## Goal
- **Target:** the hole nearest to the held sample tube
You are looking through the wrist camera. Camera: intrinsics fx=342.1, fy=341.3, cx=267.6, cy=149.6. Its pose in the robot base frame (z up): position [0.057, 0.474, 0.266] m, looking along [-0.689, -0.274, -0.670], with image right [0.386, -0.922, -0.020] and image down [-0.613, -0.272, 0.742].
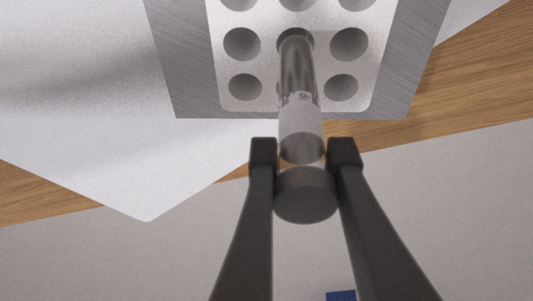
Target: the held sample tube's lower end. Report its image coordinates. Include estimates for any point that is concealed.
(295, 49)
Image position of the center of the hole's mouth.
(295, 45)
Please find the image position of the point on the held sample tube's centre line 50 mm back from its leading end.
(298, 103)
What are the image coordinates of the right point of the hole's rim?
(314, 43)
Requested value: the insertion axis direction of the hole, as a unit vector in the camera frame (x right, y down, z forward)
[0.02, -0.74, 0.67]
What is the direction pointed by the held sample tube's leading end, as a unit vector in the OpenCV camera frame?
[0.03, -0.71, 0.71]
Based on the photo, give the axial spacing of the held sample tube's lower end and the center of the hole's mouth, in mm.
4.0 mm
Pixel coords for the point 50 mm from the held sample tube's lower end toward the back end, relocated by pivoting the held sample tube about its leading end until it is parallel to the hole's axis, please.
(299, 107)
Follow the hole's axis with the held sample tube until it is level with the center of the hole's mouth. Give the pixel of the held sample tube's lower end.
(295, 45)
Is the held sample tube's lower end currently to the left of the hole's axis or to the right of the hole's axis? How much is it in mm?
0.0 mm
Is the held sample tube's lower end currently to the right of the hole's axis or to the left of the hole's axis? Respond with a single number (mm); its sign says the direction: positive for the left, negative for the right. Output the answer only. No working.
0.0
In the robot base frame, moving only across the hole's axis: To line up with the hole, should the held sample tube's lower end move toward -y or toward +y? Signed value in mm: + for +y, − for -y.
0.1
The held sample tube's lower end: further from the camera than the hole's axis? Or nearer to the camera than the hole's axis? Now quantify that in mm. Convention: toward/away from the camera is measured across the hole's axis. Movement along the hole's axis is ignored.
further, 0.3 mm
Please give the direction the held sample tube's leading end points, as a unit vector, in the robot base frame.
[-0.04, -0.02, -1.00]
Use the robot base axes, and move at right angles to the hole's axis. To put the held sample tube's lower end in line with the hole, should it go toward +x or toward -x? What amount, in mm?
+x, 0.3 mm
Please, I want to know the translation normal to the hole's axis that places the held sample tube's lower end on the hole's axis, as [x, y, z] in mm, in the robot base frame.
[0.3, 0.1, 0.0]
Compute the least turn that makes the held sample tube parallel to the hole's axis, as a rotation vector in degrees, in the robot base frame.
[1, -2, 0]
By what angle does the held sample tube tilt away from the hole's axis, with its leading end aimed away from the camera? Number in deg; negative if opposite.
3
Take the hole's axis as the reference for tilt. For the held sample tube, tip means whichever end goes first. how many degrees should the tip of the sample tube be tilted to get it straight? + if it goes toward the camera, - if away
+3°
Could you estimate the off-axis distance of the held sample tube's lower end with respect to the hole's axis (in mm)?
0.3 mm
